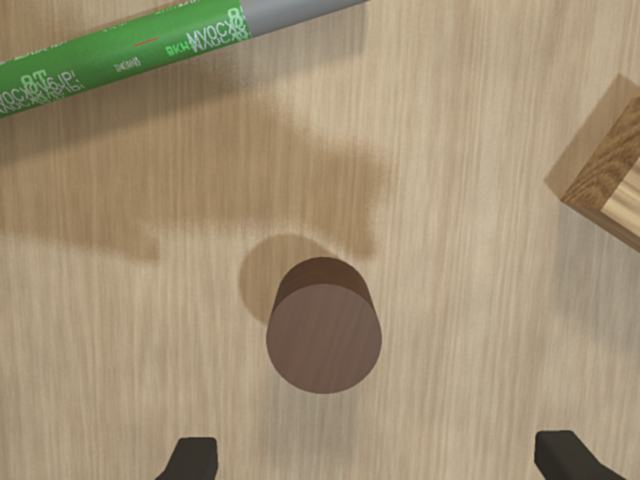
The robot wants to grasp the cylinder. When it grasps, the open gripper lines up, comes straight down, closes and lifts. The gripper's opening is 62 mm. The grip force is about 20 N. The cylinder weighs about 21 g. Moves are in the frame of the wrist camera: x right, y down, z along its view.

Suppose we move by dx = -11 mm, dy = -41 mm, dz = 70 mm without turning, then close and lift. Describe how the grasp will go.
The fingers miss it, and close on air.

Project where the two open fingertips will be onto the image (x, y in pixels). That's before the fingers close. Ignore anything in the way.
[224, 241] and [413, 237]

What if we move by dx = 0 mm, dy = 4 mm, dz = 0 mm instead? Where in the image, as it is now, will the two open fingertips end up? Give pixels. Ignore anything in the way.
[218, 474] and [533, 468]

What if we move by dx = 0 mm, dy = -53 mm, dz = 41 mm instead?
[246, 198] and [473, 193]

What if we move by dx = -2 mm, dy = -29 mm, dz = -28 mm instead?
[166, 326] and [597, 318]
